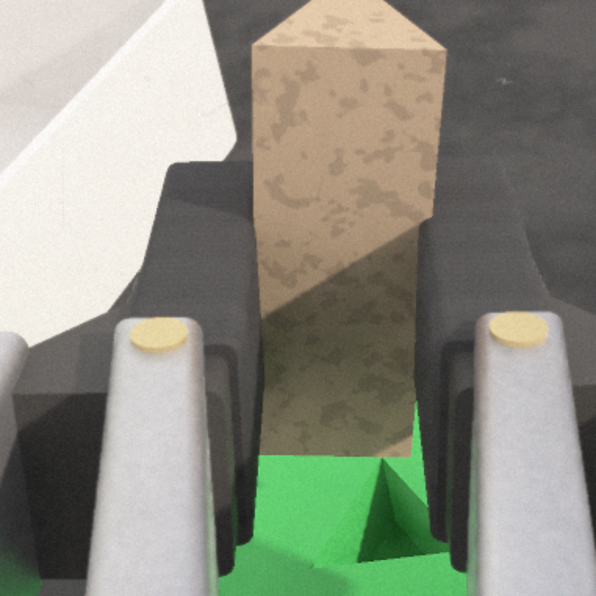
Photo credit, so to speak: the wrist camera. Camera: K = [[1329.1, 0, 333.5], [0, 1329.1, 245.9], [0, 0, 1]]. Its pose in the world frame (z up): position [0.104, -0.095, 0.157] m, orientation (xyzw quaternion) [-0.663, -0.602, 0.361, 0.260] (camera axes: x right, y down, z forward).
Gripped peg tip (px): x=333, y=424
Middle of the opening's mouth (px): x=385, y=523
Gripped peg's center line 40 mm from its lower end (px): x=345, y=115
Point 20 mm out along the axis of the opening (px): x=358, y=399
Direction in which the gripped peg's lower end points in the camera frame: [-0.03, 0.80, 0.60]
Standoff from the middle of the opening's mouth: 13.5 mm
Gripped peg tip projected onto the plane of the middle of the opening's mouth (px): x=353, y=505
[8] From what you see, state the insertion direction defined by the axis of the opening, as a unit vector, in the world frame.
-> [0.00, 0.00, -1.00]
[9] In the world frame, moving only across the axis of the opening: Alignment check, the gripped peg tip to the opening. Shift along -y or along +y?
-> +y
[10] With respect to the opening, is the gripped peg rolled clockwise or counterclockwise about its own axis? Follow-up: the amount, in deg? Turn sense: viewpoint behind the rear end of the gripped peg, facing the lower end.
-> Clockwise, 1°
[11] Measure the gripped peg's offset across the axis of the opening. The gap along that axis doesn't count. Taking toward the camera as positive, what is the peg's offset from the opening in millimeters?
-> -3.8 mm
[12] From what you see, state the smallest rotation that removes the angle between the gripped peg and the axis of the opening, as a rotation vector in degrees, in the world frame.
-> [11, 0, 0]
